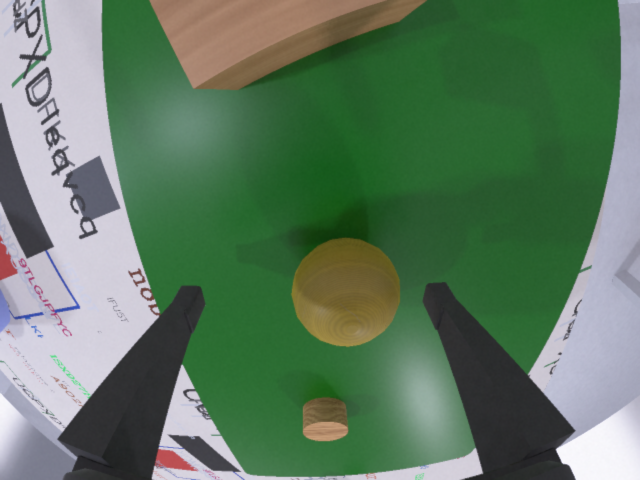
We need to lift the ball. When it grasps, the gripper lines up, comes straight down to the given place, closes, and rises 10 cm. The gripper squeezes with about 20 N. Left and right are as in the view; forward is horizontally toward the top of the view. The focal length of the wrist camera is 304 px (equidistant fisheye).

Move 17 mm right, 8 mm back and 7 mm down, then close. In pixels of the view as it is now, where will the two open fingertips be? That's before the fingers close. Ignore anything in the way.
[248, 300] and [449, 295]

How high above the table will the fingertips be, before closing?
29 mm

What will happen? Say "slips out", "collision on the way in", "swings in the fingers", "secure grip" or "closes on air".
secure grip
